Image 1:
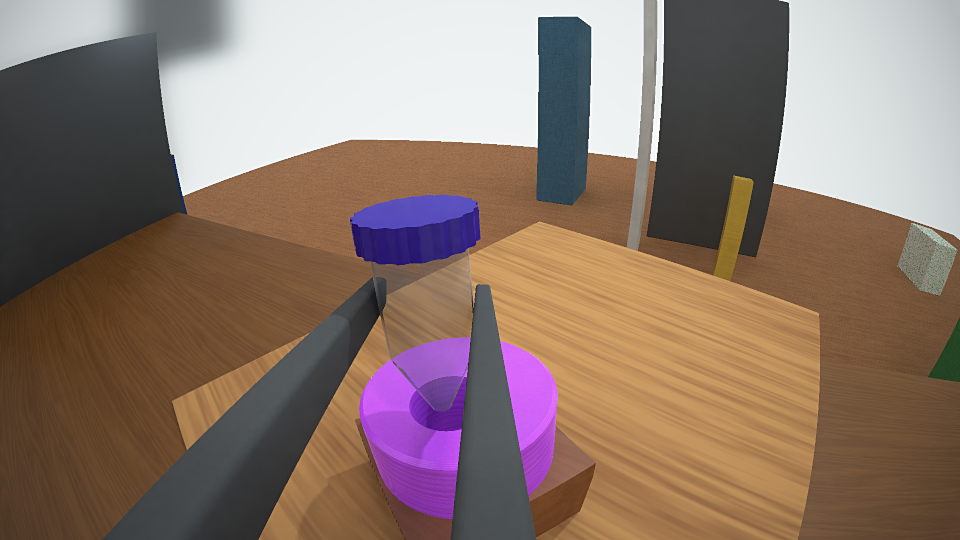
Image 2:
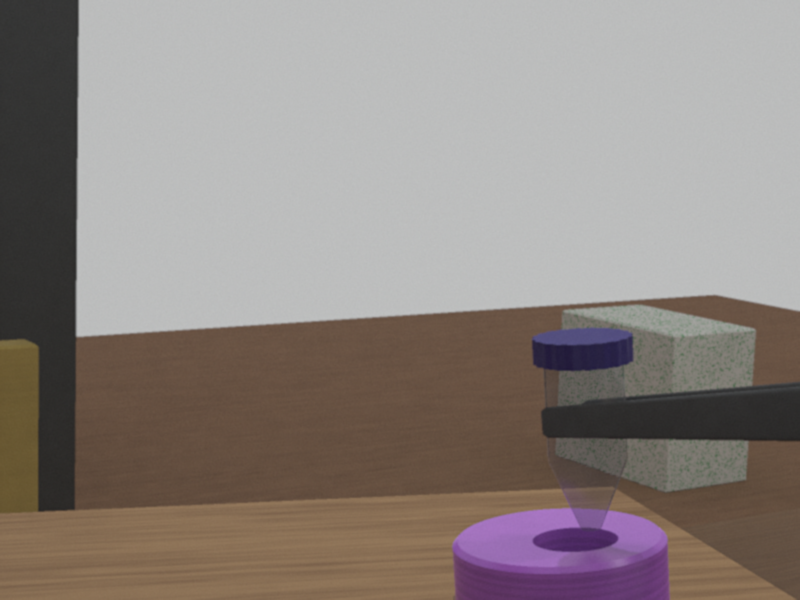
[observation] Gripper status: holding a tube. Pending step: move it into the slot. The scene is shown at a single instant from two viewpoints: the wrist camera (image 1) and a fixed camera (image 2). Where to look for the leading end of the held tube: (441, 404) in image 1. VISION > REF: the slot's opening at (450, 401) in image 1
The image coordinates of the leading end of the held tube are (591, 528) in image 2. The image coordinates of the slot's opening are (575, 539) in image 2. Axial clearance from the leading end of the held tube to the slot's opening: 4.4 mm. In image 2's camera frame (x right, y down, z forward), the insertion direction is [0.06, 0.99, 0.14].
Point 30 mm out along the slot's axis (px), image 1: (438, 323)
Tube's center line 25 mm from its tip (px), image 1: (431, 337)
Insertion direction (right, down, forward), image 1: [0.07, 0.93, 0.37]
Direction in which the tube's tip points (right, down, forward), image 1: [0.07, 0.93, 0.37]
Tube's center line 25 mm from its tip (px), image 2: (587, 449)
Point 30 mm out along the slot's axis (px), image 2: (570, 445)
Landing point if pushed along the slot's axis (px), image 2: (591, 542)
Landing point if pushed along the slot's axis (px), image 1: (443, 415)

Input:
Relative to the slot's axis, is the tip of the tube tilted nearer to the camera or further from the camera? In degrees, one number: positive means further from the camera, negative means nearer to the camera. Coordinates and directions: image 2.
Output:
0.0

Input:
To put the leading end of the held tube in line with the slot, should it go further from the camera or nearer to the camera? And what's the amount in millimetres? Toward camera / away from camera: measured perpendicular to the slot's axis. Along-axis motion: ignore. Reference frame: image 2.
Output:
4.1 mm further

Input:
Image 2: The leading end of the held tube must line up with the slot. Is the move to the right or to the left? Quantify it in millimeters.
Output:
5.0 mm left

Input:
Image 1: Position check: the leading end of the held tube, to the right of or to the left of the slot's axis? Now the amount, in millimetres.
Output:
2.7 mm left

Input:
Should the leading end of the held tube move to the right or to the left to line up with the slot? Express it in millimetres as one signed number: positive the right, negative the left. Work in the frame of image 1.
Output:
+2.7
